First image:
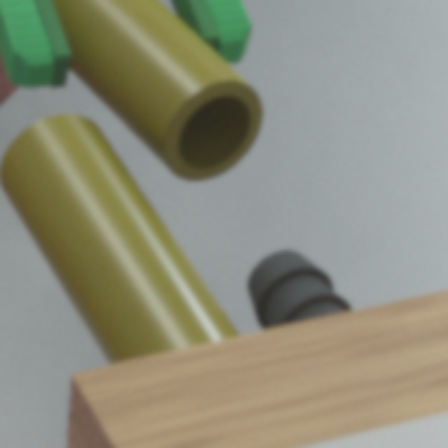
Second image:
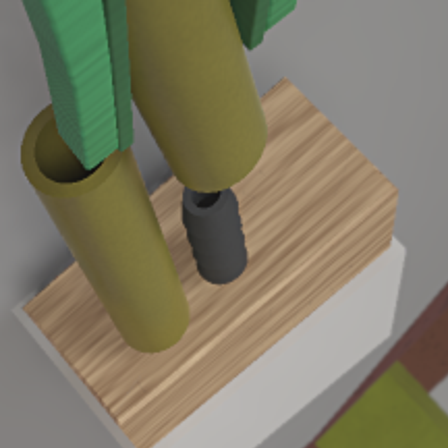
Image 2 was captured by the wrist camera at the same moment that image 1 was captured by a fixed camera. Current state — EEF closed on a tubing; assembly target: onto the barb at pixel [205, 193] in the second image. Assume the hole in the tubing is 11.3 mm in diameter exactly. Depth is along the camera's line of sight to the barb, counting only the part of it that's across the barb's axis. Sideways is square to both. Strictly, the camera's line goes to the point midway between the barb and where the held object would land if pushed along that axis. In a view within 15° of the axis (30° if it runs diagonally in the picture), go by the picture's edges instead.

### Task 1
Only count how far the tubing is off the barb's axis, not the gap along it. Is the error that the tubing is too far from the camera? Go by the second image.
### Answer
No
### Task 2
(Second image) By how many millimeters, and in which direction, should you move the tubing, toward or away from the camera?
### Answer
7.1 mm away from the camera
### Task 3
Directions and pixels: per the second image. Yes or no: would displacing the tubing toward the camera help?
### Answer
No
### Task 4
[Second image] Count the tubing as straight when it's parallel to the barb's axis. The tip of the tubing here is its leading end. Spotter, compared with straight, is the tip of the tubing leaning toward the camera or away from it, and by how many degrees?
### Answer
Away from the camera, 2°
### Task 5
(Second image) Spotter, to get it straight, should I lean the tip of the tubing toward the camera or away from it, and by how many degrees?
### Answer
Toward the camera, 2°
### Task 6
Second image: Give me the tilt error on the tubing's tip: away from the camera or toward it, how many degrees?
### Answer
Away from the camera, 2°
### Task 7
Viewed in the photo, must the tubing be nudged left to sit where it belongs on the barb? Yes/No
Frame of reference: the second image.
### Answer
Yes
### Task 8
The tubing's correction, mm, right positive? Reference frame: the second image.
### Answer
-3.6 mm
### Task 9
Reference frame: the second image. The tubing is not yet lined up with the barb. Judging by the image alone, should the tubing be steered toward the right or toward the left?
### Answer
Toward the left
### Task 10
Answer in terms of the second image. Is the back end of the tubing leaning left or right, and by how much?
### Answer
Left, 7°
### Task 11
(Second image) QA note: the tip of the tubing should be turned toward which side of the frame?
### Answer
Left
